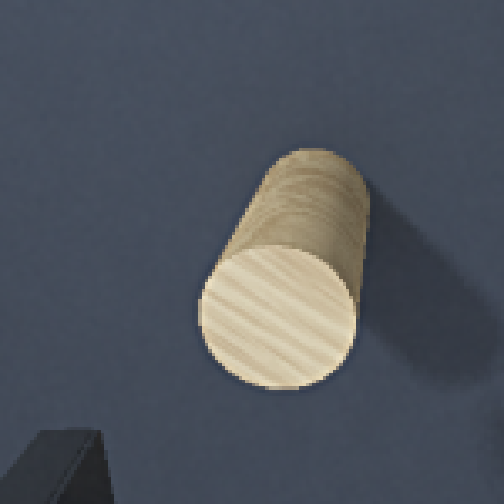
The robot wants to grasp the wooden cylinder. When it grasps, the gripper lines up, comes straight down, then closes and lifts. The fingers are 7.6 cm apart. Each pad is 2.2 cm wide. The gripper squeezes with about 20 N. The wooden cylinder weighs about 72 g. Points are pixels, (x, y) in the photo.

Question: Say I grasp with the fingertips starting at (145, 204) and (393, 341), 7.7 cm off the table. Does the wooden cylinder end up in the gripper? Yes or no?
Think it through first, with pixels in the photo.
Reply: Way in: clear.
The fingers overlap it by 2.6 cm from their tips.
Width at the pads: 3.9 cm
Once gripped, the pads press on it head-on.
Weight: about 72 g
Center of mass: (299, 251), 0.0 cm horizontally from the middle of where it's gripped
The pads can hold that.
Answer: Yes
